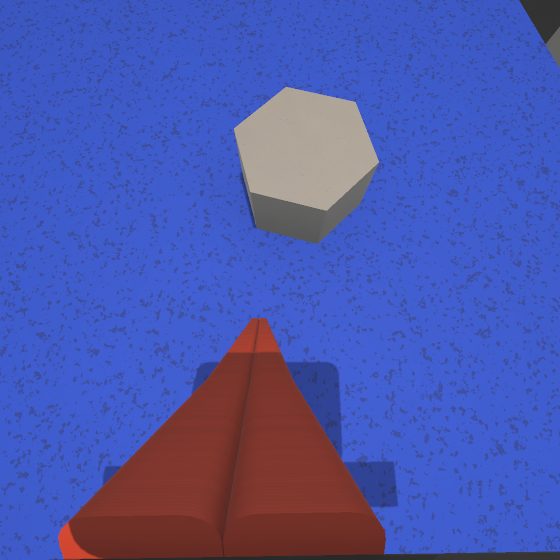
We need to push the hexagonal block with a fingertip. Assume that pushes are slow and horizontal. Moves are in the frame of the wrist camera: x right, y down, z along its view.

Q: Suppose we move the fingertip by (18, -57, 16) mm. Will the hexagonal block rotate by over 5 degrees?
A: No.
